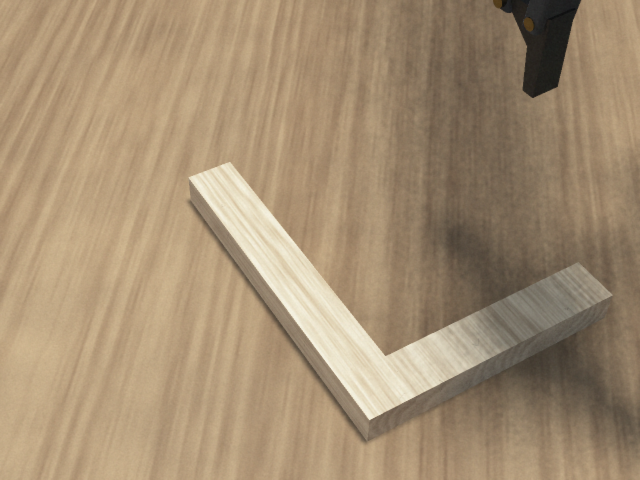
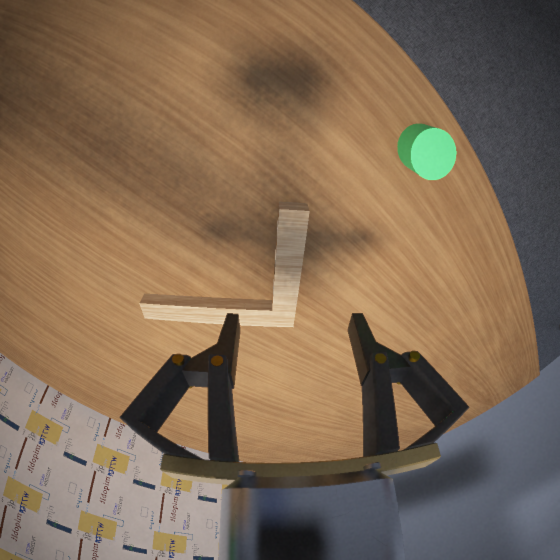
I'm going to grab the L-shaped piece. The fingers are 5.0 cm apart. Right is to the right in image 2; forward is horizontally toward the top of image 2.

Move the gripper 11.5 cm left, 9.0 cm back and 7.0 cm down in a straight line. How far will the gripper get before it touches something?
All the way
